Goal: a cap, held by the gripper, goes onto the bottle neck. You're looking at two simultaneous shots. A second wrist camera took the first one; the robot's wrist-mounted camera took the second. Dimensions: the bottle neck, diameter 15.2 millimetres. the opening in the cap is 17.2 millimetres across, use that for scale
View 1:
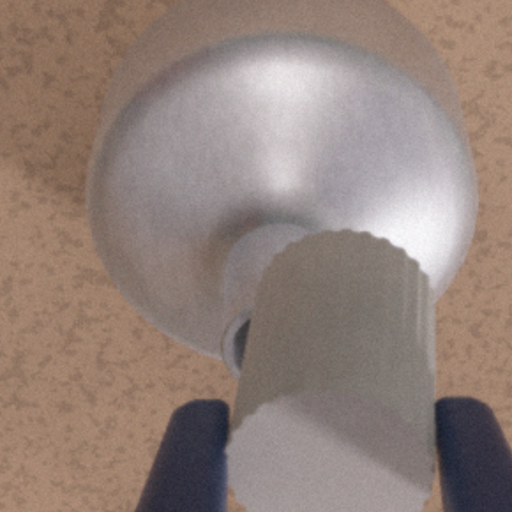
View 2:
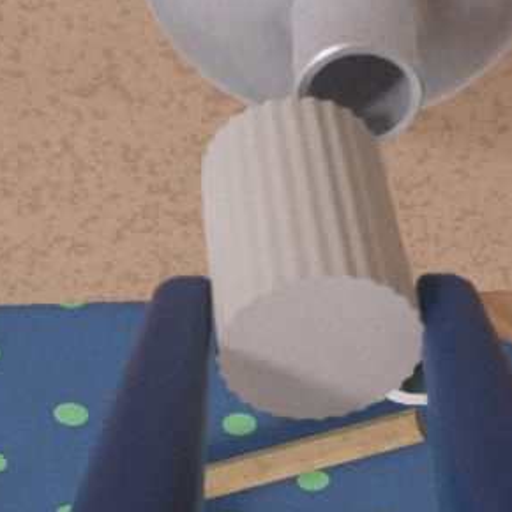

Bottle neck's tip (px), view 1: (280, 350)
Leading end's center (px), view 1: (345, 304)
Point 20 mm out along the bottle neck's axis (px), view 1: (279, 456)
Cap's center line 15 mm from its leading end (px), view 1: (337, 382)
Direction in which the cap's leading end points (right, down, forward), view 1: [0.09, -0.60, 0.79]
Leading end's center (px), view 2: (291, 169)
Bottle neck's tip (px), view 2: (359, 97)
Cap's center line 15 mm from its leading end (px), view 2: (305, 254)
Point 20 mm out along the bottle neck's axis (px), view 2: (368, 210)
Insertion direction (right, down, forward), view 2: [0.00, -0.66, 0.75]
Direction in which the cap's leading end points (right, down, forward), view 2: [-0.09, -0.66, 0.75]
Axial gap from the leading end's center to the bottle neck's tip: 2.5 mm
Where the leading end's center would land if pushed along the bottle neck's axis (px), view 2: (291, 156)
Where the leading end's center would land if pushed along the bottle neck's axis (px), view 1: (344, 292)

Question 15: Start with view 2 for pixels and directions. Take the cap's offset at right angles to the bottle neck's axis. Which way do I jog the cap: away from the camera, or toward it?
toward

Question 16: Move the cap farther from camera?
No

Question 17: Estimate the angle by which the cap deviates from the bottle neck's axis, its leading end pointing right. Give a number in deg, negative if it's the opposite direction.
-5.2

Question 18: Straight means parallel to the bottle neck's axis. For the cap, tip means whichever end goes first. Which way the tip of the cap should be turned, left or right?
It should be turned to the right.

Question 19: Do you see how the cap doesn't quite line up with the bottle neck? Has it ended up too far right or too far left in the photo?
It's ended up too far left.

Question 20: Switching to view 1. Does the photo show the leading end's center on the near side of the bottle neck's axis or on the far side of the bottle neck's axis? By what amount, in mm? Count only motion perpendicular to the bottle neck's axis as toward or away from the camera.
8.6 mm to the near side

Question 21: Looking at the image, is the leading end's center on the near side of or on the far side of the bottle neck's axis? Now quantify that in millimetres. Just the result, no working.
8.6 mm to the near side
